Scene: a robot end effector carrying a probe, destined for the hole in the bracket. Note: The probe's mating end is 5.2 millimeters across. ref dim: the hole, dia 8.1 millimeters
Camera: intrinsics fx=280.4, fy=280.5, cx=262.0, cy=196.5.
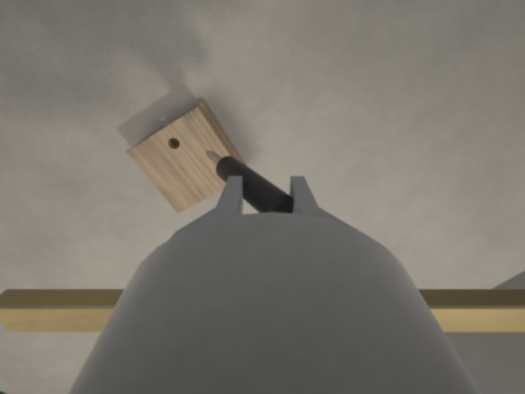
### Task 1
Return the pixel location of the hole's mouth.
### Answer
(173, 143)
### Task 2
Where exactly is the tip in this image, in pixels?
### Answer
(206, 151)
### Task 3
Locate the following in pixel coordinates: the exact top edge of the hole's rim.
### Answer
(172, 137)
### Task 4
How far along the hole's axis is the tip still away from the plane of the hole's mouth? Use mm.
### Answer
27 mm
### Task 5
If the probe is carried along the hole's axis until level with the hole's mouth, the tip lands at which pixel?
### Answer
(213, 137)
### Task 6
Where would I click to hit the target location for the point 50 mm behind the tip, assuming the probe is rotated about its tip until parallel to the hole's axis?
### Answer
(186, 188)
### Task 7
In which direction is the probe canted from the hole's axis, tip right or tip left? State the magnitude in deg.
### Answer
Left, 31°
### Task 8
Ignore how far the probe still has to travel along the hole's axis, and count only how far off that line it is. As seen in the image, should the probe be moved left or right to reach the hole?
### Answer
Left
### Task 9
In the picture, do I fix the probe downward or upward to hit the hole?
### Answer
Fix it downward in the picture.
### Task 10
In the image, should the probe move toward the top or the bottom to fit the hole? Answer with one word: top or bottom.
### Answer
bottom
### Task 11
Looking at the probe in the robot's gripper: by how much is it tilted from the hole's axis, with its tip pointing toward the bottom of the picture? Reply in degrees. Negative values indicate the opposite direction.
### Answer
0
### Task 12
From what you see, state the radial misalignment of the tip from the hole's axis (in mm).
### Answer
28 mm
